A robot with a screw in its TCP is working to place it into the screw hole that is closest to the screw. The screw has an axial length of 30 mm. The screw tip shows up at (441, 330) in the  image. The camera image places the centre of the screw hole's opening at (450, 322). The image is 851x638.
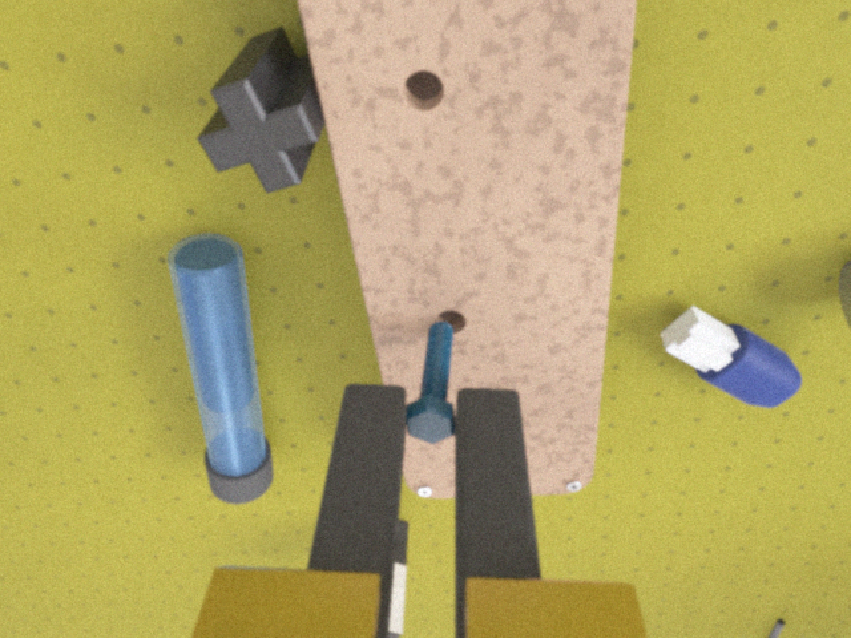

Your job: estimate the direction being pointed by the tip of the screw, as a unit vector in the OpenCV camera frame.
[0.09, -0.61, 0.78]

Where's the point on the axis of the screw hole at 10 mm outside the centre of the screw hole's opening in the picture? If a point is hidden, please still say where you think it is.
(450, 352)

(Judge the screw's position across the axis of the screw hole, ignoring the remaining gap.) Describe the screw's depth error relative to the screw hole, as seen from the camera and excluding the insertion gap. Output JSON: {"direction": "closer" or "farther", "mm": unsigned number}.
{"direction": "farther", "mm": 1.6}

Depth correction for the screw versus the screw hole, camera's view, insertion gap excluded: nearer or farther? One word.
nearer

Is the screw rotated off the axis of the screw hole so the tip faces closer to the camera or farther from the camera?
farther

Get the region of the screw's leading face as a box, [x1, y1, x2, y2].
[428, 321, 453, 340]

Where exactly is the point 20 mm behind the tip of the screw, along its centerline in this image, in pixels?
(434, 391)

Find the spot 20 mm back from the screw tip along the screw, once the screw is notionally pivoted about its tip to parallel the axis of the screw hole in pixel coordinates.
(439, 394)

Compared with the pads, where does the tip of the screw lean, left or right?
right

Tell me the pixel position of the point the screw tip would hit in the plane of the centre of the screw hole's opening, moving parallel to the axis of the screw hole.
(441, 327)
